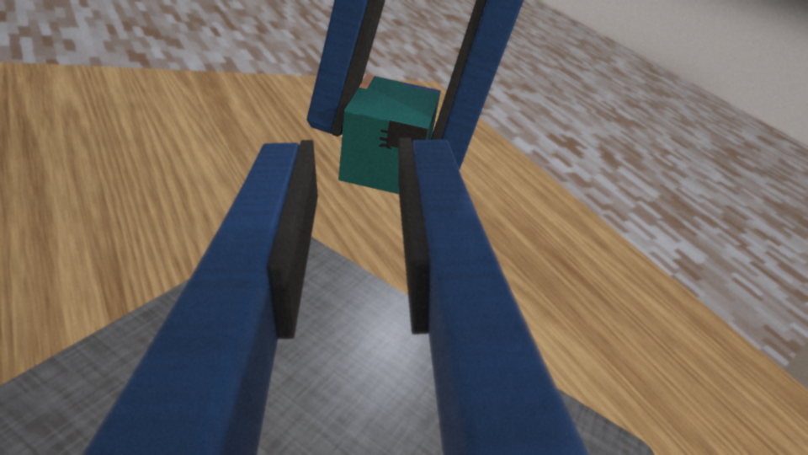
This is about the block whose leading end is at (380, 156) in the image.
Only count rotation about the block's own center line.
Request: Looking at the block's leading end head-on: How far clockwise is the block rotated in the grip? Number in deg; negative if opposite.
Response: -6.2
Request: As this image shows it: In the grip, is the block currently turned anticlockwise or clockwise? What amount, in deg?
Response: anticlockwise, 6.2°
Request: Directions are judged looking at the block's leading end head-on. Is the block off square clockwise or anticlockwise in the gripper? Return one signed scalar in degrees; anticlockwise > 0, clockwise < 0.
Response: 6.2
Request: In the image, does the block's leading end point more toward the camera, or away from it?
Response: toward
